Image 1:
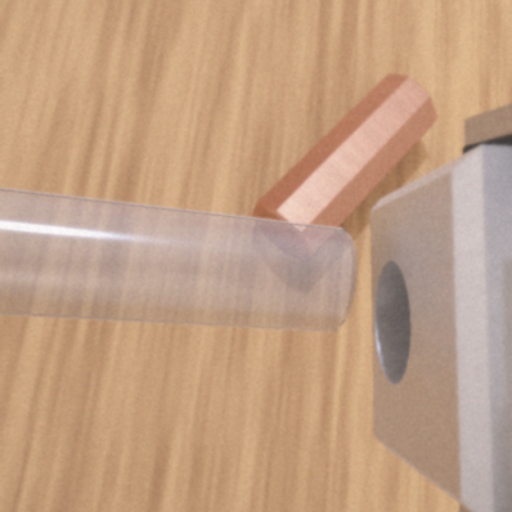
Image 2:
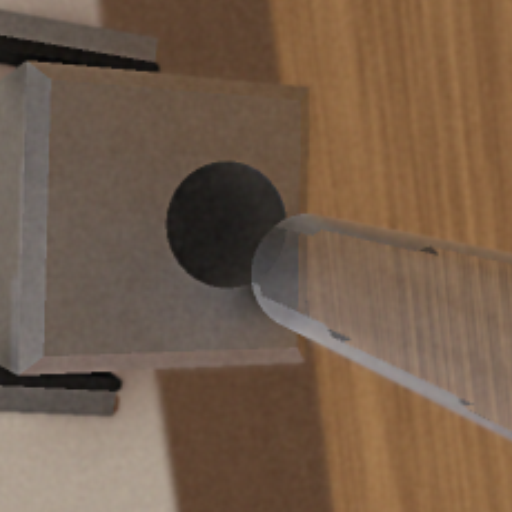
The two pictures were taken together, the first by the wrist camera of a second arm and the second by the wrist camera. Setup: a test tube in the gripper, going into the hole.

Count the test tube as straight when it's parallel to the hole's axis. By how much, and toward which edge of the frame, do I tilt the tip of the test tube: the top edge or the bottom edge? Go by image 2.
5° toward the bottom edge
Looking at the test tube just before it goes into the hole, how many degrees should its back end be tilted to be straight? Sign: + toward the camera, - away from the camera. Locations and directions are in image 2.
-5°
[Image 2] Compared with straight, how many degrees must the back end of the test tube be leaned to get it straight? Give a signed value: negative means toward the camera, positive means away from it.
+5°
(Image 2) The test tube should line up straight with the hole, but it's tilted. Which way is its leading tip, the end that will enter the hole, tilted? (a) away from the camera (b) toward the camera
a
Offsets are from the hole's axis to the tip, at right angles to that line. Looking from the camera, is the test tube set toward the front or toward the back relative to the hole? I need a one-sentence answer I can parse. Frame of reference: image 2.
It is set toward the back.
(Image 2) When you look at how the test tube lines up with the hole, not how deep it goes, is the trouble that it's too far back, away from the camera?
Yes
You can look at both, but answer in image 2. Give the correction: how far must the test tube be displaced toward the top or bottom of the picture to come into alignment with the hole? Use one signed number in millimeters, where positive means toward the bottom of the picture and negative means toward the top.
-6.1 mm
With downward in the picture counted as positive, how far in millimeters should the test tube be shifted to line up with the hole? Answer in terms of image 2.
-6.1 mm
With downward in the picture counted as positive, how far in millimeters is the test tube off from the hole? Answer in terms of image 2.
+6.1 mm
